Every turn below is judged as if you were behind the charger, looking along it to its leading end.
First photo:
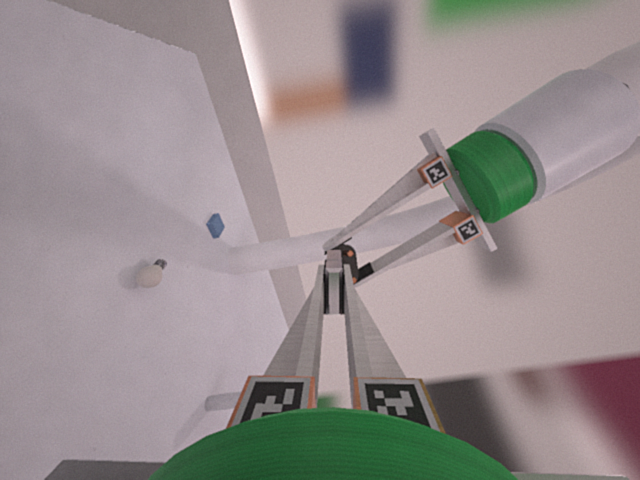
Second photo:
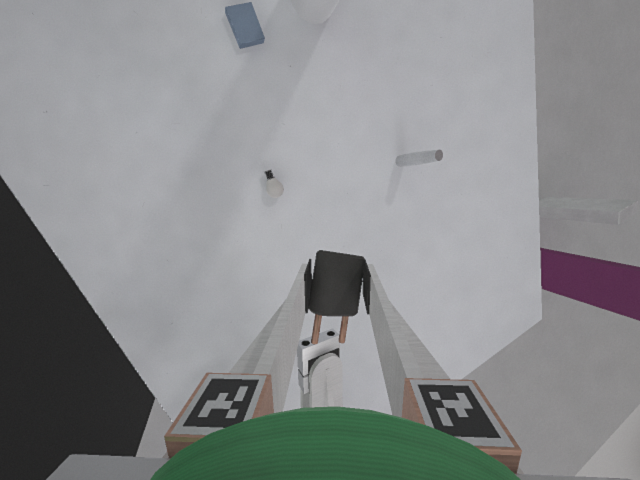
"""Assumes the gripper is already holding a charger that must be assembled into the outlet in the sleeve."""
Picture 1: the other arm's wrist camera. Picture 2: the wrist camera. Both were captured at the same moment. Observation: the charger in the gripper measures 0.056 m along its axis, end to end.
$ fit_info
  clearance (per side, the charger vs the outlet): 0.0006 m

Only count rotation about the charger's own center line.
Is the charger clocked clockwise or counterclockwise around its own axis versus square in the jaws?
counterclockwise
